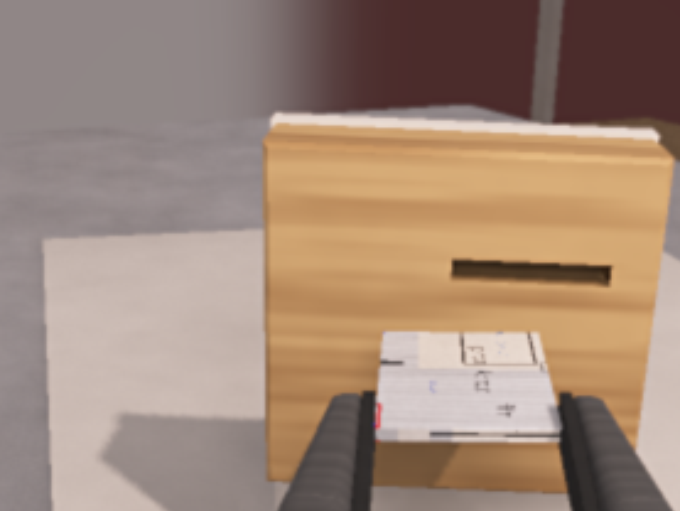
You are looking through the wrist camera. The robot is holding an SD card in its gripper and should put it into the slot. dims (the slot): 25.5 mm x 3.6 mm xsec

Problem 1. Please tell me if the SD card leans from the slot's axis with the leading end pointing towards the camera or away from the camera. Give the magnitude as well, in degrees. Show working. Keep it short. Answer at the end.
If it were straight, the SD card would be seen about 21° from end-on
It's seen about 23° from end-on
Its rear end leans 23 - 21 = 2° away from the camera, so its leading end points towards the camera
So: 2° towards

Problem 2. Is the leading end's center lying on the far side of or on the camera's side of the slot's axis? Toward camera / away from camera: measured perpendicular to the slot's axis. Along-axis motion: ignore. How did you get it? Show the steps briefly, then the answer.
Leading end at (460, 338), slot at (531, 273)
Gap along the axis ≈ 8.3 mm
Pushed straight in, it lands at (459, 320)
Its miss has a component of 33.1 px away from the camera
Scale that way ≈ 5.88 px/mm
Offset = 33.1 / 5.88 = 5.6 mm
So: Far side
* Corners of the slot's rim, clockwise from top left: (451, 258), (612, 265), (609, 287), (450, 280)
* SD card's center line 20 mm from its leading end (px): (464, 394)
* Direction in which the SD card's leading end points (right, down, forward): [0.01, -0.41, 0.91]
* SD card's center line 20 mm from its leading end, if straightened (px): (464, 389)
